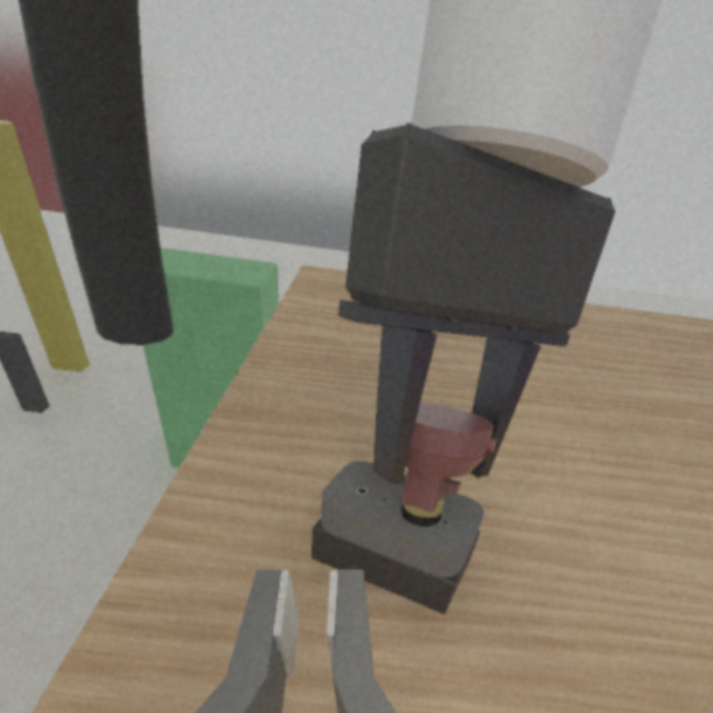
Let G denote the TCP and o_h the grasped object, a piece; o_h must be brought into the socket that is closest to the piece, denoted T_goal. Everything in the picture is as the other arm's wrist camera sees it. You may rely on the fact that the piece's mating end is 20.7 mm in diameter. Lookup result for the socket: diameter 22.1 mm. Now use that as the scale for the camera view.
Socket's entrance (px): [421, 513]
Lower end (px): [421, 509]
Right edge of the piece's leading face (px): [439, 513]
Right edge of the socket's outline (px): [441, 517]
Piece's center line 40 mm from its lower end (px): [438, 435]
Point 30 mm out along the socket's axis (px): [431, 466]
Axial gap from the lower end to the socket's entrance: 2.6 mm
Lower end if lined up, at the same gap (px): [421, 509]
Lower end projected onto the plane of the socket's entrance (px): [421, 513]
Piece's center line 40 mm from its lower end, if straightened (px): [436, 444]
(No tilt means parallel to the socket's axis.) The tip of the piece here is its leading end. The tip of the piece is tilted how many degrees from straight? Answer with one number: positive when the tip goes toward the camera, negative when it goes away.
+15°
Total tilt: 15°
